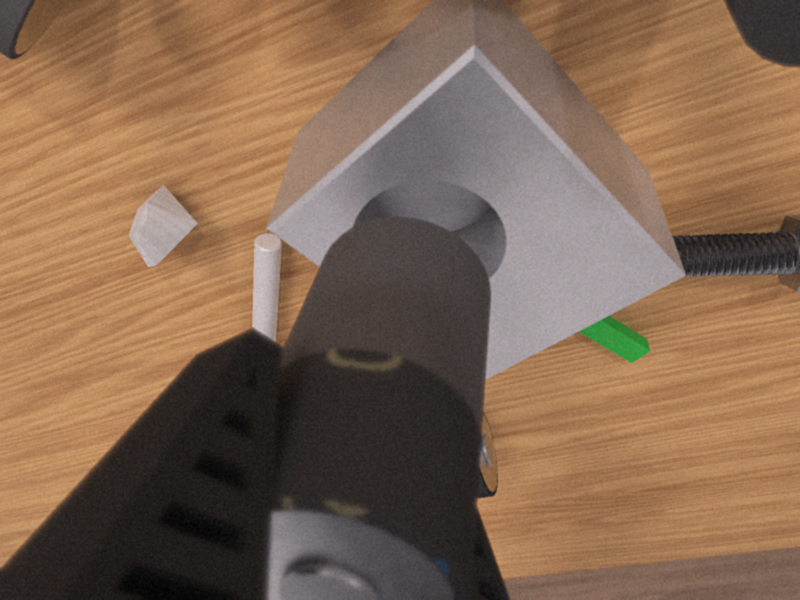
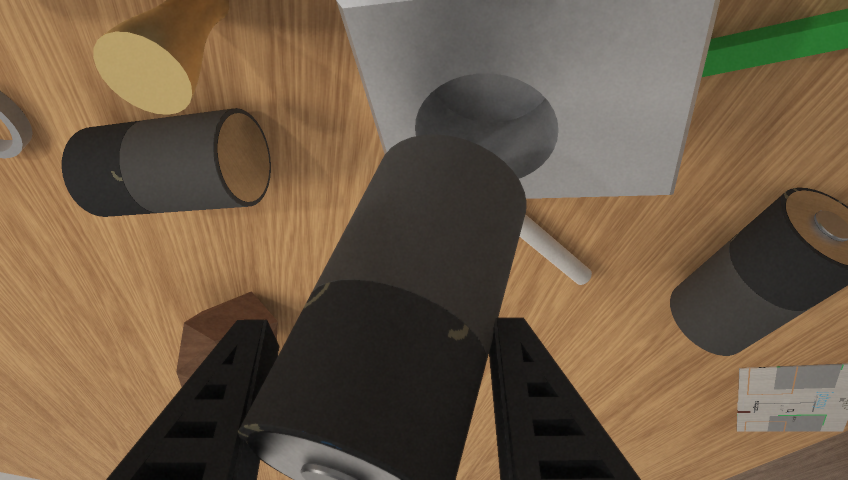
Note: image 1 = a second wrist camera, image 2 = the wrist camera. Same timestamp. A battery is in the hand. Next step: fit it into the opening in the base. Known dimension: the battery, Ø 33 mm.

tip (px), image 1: (403, 291)
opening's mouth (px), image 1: (428, 245)
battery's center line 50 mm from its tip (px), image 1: (348, 512)
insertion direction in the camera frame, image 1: [0.07, -0.70, 0.71]
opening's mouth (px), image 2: (485, 134)
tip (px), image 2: (450, 194)
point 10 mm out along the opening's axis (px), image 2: (482, 163)
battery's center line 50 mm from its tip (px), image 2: (366, 409)
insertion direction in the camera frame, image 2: [0.14, -0.77, 0.62]
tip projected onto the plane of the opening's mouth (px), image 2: (458, 134)
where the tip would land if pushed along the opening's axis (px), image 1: (409, 227)
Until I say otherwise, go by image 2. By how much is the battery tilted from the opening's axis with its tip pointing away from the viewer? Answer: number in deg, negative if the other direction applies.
0
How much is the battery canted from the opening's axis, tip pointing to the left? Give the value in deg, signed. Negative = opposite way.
-10
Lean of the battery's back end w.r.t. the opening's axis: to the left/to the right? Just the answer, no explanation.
left
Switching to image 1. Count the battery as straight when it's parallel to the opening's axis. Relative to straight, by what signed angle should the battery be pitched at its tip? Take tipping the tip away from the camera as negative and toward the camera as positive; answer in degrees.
+8°
